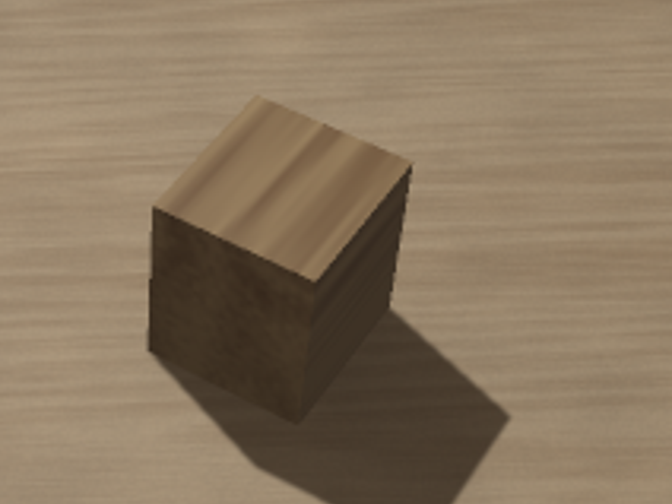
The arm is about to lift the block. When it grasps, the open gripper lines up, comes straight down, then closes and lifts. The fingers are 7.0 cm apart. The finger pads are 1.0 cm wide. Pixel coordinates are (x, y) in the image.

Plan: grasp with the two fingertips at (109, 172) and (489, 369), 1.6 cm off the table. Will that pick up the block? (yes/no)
yes
